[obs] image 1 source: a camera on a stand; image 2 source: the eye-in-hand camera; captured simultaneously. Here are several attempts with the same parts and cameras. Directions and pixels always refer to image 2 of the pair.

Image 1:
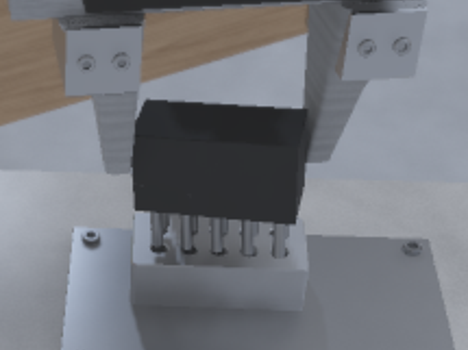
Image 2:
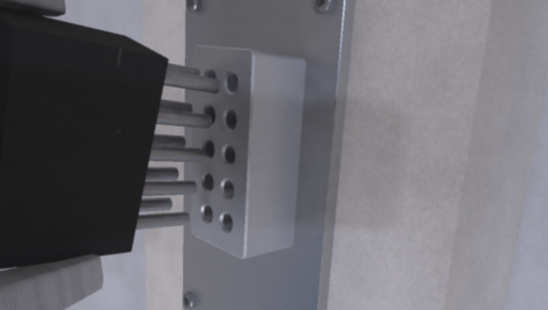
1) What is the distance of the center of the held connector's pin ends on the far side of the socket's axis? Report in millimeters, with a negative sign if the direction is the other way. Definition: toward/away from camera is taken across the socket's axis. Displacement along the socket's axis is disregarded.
4

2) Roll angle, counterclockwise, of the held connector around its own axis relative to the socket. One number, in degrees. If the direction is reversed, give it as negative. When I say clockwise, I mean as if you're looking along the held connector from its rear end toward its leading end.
-12

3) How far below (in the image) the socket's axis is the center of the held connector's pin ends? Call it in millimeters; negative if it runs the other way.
-1

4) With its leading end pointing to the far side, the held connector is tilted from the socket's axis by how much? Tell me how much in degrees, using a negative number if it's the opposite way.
2

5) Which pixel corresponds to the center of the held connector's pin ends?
(190,148)

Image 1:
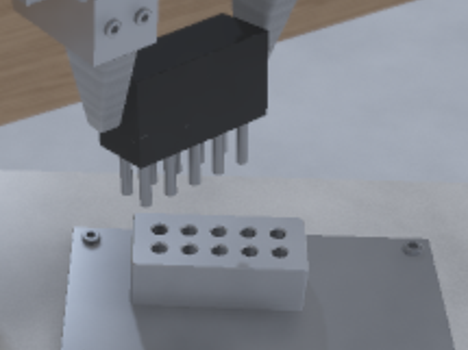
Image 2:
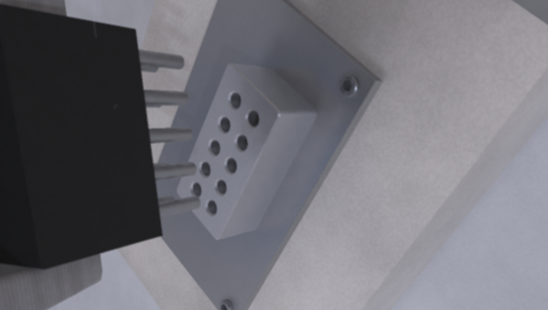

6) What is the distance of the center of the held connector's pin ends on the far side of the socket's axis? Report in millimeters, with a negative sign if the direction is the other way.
-8

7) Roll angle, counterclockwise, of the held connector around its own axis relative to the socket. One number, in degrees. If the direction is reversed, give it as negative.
39

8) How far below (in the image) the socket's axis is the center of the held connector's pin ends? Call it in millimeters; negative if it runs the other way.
-6

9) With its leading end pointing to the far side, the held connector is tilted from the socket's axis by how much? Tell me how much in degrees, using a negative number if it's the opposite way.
8

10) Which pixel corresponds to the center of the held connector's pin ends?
(174,134)

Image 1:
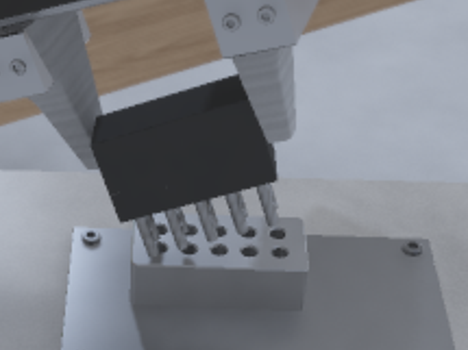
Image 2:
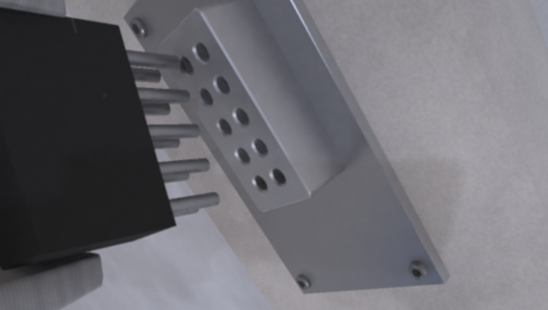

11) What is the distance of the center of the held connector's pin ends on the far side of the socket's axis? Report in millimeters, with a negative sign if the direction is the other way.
7

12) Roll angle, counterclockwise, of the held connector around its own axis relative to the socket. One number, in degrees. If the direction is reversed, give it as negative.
0

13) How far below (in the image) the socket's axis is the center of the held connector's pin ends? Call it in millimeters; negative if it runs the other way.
-2

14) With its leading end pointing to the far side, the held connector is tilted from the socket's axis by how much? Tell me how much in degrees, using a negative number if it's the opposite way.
9

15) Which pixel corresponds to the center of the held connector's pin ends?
(185,136)

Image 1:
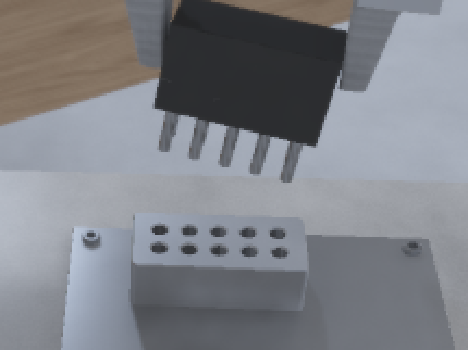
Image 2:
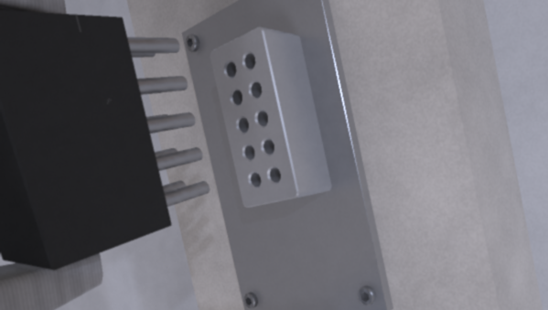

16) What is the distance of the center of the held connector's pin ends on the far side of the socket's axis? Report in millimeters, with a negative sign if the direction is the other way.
-4

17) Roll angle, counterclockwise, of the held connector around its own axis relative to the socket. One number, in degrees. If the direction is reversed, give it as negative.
-11

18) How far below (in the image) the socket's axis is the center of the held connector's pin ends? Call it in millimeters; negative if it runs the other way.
-1

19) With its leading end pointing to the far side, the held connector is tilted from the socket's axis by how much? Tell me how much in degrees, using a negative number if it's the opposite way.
4

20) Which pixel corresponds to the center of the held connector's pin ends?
(178,120)

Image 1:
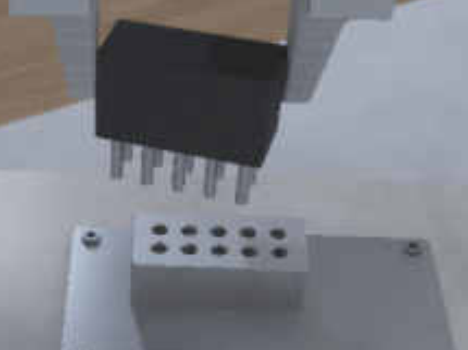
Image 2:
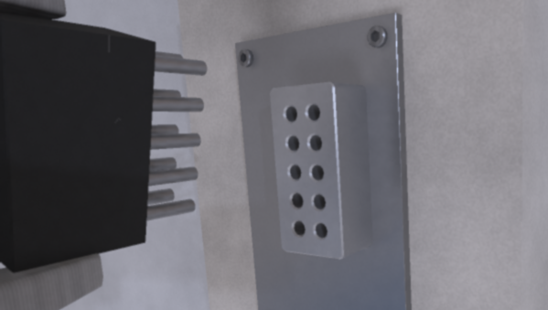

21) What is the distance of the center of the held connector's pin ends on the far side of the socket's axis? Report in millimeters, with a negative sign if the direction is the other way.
10

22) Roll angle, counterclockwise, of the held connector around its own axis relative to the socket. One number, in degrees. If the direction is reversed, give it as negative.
-16

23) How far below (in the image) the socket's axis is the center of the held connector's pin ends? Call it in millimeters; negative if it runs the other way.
-12

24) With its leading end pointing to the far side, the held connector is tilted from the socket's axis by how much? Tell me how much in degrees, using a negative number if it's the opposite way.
0

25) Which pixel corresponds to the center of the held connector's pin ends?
(185,135)

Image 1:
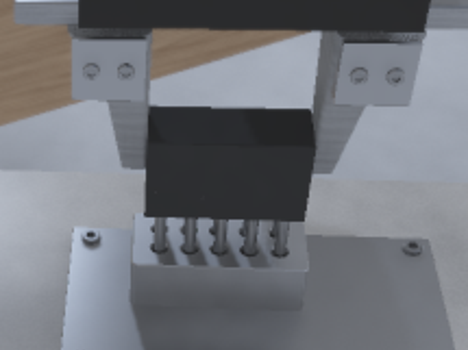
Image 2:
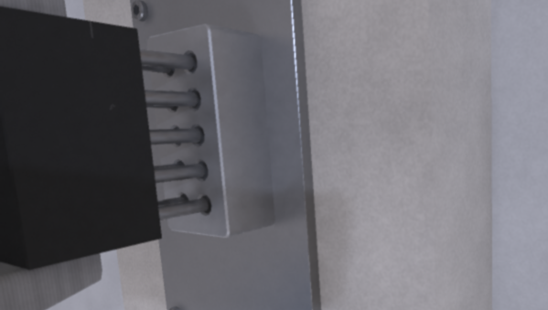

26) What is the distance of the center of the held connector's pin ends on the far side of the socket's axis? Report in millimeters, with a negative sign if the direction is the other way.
0

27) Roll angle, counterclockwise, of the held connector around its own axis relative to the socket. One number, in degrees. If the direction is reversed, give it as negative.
0

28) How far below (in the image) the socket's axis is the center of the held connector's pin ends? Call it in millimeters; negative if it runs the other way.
0

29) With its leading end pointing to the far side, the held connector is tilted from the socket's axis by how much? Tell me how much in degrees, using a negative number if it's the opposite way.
0

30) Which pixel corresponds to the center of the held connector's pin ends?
(185,135)
